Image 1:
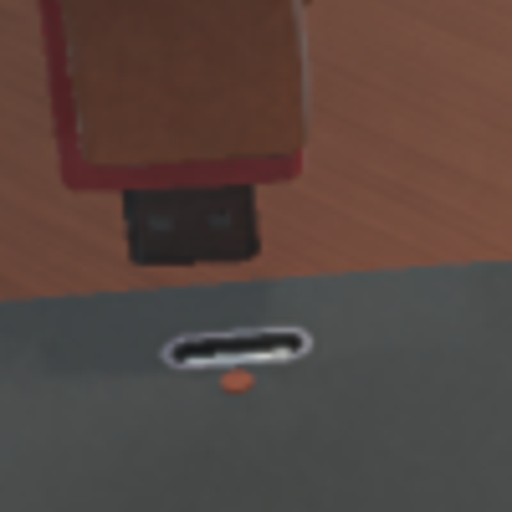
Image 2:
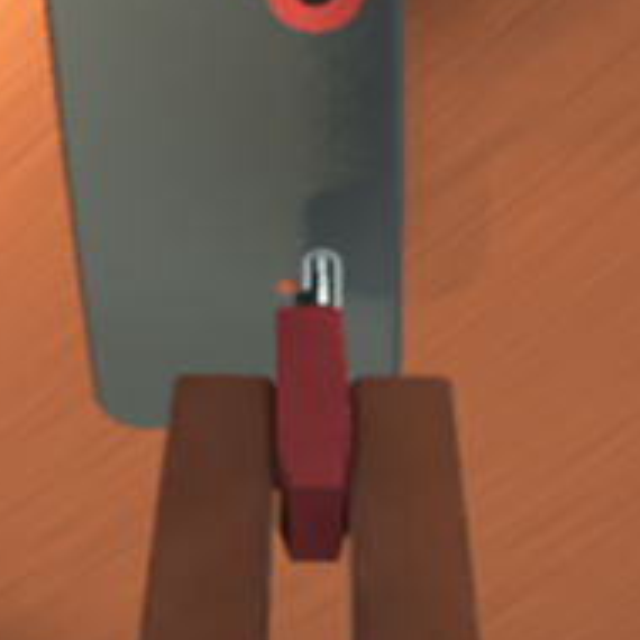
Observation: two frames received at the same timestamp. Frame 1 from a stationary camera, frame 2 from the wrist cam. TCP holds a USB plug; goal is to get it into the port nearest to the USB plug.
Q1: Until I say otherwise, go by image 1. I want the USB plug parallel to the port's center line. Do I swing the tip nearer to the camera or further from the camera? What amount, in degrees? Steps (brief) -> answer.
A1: If it were straight, the USB plug would be seen about 57° from end-on
It's seen about 59° from end-on
Its back end leans 59 - 57 = 2° further from the camera, so its tip points nearer to the camera
So: Further, 2°
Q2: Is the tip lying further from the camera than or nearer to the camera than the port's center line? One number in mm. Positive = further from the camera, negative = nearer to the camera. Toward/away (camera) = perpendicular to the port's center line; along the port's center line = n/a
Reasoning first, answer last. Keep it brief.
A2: Image 1: tip at (195,256), port at (237,348)
Image 2: tip at (306,317), port at (322,284)
Let g be the gap along the axis, d the offset away from image 1's camera, and s the offset to the right in image 1
s ≈ -2.0 mm
In image 1 it looks 6.2 mm out along the axis: 0.83 g + 0.56 d = 6.2
In image 2 it looks -1.7 mm across the axis (right is positive): 1.0 d + 0.09 s = -1.7
Solving: g = 8.5 mm, d = -1.5 mm
So: -1.5
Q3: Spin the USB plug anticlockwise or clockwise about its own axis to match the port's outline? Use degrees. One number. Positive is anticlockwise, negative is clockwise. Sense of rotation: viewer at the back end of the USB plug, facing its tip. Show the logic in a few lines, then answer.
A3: Across its tip, its midline runs from (129,260) to (260,253)
Matched to the port, that would run from (129,261) to (260,252)
So it's rolled about 2° clockwise
So: 2
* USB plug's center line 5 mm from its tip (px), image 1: (188,189)
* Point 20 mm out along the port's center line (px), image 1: (207,89)
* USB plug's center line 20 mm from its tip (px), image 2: (311,443)
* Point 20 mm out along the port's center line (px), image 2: (322,398)
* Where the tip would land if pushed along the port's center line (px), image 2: (307,271)
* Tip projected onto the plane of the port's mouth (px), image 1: (208,365)
